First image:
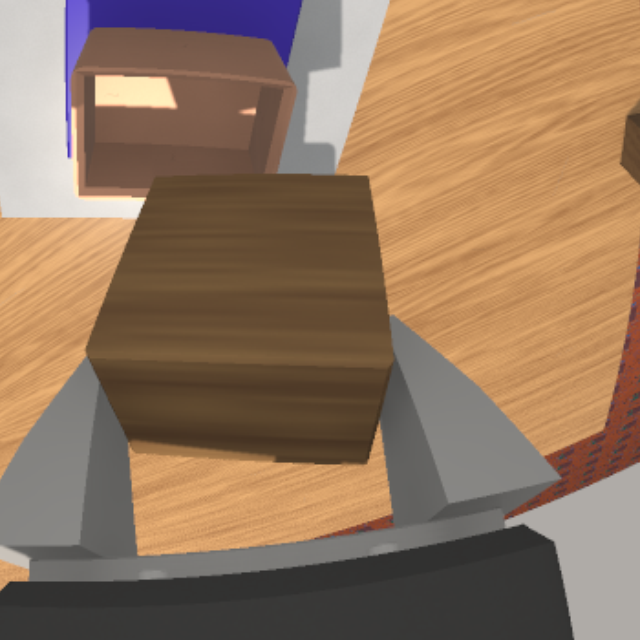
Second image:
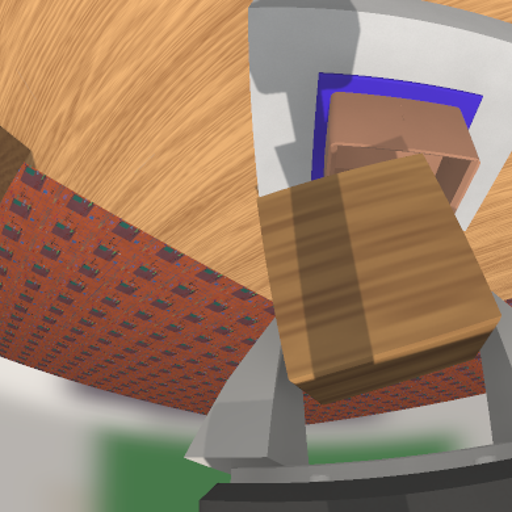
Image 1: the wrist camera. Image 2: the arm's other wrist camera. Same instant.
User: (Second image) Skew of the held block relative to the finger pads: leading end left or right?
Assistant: left
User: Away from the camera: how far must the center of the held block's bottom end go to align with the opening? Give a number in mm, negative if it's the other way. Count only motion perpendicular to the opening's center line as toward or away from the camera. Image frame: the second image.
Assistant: 17.5
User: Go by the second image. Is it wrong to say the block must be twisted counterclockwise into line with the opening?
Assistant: Yes
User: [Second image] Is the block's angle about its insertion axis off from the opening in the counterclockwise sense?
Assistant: Yes.
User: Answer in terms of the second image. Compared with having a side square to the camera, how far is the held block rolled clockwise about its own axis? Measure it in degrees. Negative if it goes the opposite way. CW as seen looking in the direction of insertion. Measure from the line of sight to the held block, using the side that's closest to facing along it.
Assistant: 4
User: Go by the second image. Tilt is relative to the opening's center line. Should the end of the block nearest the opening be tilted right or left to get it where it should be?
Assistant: right
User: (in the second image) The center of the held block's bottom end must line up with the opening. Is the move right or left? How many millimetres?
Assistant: right, 20.4 mm
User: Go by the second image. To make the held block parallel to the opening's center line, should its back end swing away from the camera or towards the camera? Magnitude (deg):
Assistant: towards, 3°
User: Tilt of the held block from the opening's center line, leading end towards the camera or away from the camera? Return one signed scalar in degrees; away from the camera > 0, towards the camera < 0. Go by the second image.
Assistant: -3
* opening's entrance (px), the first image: [178, 140]
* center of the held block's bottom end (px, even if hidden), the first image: [263, 229]
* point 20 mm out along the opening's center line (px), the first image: [180, 177]
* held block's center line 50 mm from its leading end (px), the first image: [246, 374]
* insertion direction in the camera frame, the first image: [-0.11, -0.79, 0.60]
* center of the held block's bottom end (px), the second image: [346, 206]
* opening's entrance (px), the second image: [397, 187]
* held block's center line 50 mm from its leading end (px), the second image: [388, 335]
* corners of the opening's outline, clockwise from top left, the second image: [337, 149], [472, 163], [444, 220], [330, 212]
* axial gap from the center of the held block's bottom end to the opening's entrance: 24.3 mm
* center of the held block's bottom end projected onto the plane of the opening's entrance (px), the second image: [345, 161]
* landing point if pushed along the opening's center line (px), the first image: [252, 181]
